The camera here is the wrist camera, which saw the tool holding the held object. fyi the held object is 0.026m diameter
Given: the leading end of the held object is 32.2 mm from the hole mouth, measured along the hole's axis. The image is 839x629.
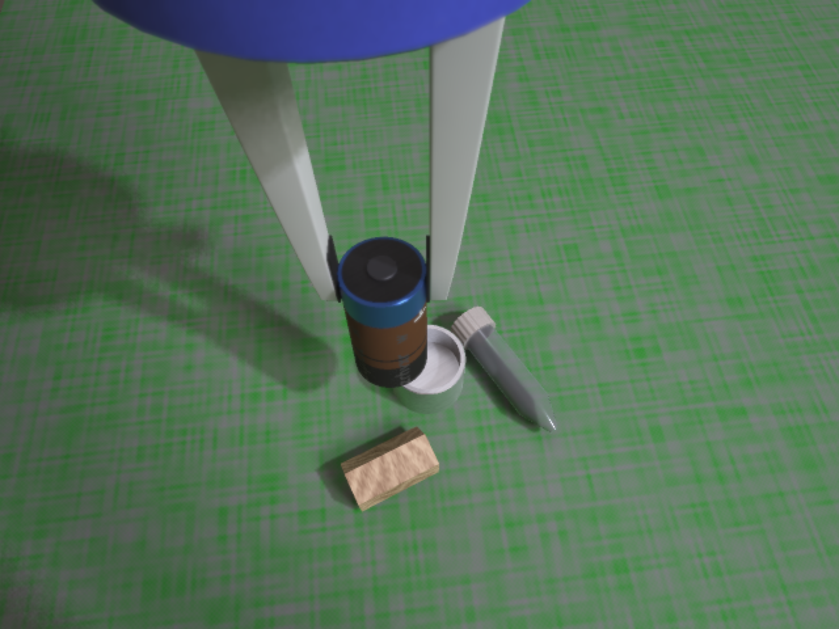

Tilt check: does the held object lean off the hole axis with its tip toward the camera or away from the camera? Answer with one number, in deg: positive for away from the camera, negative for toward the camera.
-5.2
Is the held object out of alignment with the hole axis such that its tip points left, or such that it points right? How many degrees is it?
Left, 0.4 degrees
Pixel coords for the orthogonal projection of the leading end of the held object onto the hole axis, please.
(426, 321)
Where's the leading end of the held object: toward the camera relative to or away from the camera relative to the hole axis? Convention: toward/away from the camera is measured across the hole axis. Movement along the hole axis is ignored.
Toward
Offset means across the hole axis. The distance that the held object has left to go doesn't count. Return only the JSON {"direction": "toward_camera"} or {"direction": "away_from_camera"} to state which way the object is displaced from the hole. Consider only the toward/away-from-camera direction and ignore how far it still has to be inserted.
{"direction": "toward_camera"}
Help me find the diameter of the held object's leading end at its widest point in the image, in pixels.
72 px
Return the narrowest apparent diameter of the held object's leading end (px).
62 px
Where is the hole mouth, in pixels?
(427, 358)
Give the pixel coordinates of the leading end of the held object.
(391, 356)
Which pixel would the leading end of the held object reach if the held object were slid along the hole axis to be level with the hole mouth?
(396, 389)
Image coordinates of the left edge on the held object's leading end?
(355, 358)
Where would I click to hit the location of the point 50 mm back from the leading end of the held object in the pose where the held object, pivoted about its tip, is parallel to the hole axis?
(381, 282)
